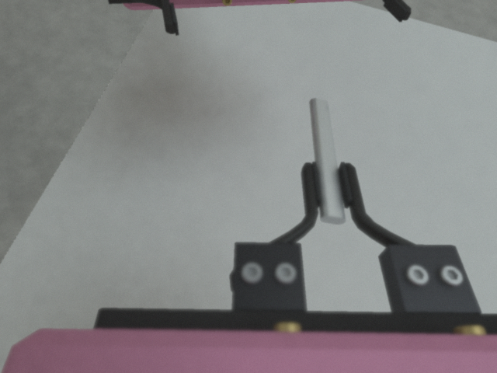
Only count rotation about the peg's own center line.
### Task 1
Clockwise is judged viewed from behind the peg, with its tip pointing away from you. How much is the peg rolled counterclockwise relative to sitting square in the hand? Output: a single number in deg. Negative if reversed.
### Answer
-13.8
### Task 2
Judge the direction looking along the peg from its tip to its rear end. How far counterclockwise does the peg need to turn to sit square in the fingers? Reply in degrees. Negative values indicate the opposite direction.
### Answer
-13.8
